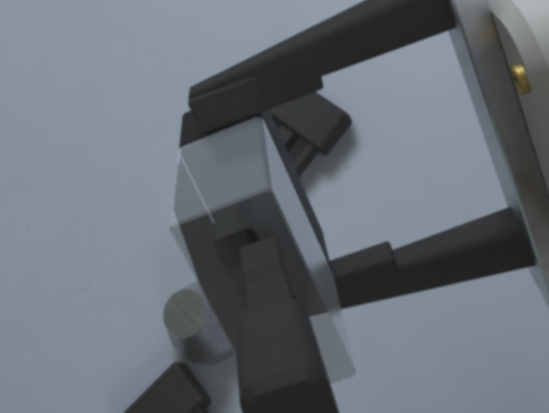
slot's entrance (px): (266, 305)
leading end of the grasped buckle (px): (281, 315)
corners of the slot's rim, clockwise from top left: (211, 241), (252, 225), (318, 364), (280, 378)
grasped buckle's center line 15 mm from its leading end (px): (291, 364)
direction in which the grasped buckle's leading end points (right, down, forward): [-0.06, -0.17, 0.98]
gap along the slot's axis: 4.9 mm
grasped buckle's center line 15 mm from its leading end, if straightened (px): (289, 381)
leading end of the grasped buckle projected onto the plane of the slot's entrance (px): (279, 296)
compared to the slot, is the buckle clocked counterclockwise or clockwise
clockwise
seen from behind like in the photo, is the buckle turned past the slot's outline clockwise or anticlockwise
clockwise
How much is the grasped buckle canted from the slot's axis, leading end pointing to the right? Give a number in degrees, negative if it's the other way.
-2
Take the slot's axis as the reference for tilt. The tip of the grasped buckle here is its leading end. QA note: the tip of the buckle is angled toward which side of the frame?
Left
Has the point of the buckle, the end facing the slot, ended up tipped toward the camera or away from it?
Away from it
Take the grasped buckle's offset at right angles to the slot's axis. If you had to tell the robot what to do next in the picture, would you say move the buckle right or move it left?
I'd say move it left.
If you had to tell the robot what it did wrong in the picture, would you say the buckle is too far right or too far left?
I'd say it's too far right.
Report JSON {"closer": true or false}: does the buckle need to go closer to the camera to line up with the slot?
{"closer": false}
